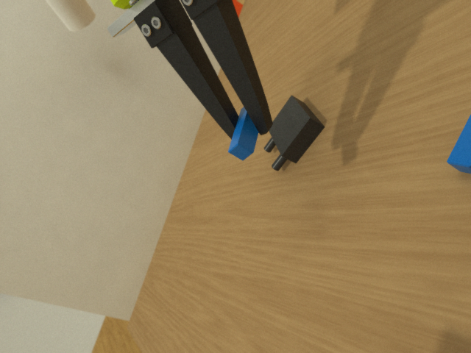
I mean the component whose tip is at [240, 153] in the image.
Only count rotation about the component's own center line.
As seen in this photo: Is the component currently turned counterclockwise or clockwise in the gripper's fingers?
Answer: Counterclockwise

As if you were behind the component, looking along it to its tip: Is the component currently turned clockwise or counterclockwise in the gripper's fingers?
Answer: Clockwise

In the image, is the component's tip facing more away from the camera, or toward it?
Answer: Toward

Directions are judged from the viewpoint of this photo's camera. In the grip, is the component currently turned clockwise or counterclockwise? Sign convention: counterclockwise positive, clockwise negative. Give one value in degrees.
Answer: 20
